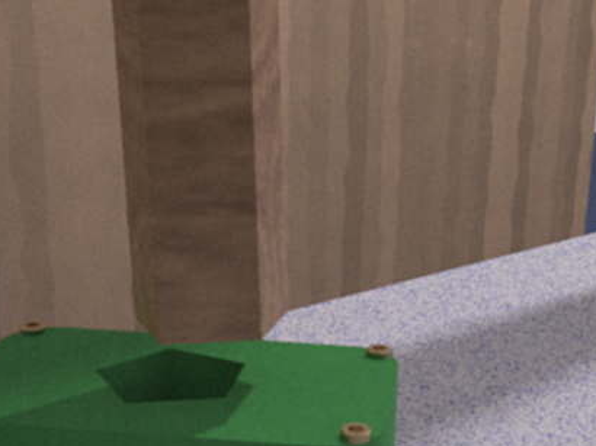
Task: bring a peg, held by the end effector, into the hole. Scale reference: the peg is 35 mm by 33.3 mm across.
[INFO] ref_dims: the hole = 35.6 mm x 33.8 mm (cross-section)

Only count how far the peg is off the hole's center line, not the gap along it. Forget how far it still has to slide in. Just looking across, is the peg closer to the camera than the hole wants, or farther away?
closer
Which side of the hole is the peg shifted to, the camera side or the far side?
The camera side, 5 mm.
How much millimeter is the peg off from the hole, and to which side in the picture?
9 mm to the right
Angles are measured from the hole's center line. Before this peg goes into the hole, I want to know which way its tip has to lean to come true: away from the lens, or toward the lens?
Away from the lens
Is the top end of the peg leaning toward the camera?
No
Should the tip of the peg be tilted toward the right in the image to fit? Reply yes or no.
no
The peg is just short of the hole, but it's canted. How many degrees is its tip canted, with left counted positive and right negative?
-1.6°
